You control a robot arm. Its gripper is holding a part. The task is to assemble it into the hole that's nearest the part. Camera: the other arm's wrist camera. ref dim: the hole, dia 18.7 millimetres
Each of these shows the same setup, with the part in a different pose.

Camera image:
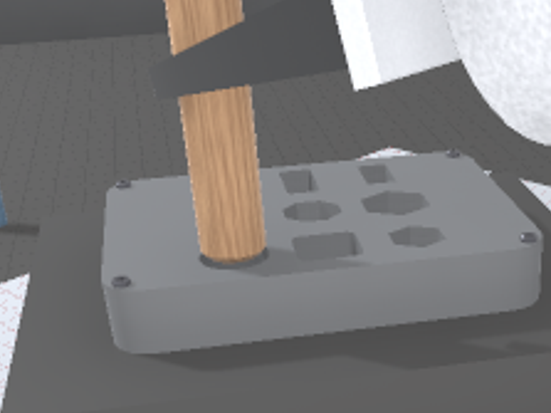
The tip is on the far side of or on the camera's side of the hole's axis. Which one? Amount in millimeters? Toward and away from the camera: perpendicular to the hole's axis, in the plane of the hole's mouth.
0.0 mm
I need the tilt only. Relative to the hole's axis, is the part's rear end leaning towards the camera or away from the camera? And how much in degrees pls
0.0°
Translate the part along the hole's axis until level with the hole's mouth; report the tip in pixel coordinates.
(234, 255)

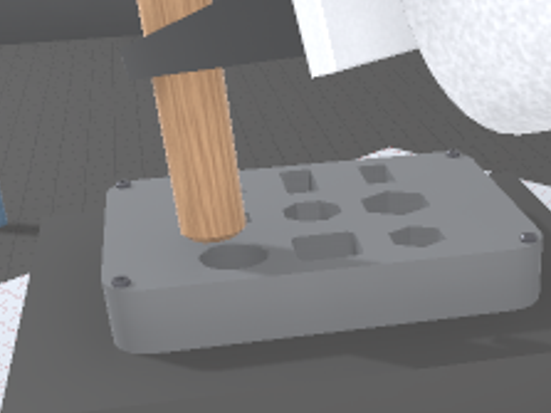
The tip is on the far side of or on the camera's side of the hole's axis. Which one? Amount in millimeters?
Far side, 4.5 mm
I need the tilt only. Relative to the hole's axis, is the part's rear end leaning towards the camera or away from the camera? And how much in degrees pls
Away, 2.5°
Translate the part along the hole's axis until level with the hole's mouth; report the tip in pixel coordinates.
(216, 251)
